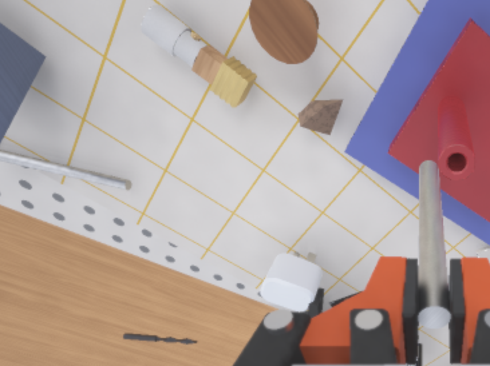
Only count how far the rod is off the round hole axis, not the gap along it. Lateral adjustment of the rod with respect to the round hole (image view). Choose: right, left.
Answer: Right
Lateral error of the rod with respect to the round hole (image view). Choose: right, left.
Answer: Left
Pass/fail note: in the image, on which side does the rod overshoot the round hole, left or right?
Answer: Left
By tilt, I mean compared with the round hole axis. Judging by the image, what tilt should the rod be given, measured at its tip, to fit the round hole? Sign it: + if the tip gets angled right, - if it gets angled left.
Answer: 2°
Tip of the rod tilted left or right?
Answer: Left
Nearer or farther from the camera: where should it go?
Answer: farther
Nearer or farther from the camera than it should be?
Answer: nearer
